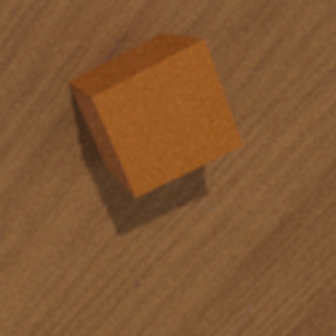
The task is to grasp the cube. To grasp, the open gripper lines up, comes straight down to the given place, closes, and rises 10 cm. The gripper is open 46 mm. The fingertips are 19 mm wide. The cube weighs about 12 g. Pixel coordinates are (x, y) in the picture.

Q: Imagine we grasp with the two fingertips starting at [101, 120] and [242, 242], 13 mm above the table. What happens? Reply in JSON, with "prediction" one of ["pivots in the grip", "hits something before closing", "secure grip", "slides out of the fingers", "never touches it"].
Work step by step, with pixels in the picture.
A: Way in: a finger hits the cube at [139, 100].
Answer: {"prediction": "hits something before closing"}
